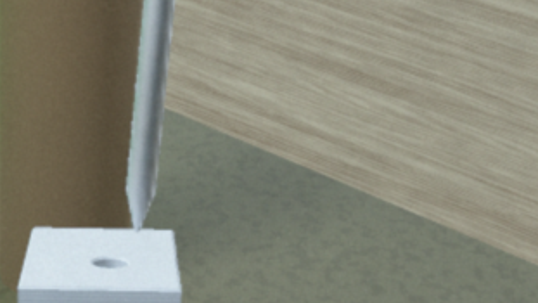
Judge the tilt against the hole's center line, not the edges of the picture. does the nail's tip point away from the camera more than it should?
yes

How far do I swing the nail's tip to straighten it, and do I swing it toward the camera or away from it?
5.8°, toward the camera

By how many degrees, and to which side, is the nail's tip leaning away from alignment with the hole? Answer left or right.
4.0 degrees, left

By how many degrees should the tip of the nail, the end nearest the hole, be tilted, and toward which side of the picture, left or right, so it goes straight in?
4.0° to the right

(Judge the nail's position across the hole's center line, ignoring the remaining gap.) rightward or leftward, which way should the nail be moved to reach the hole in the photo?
leftward
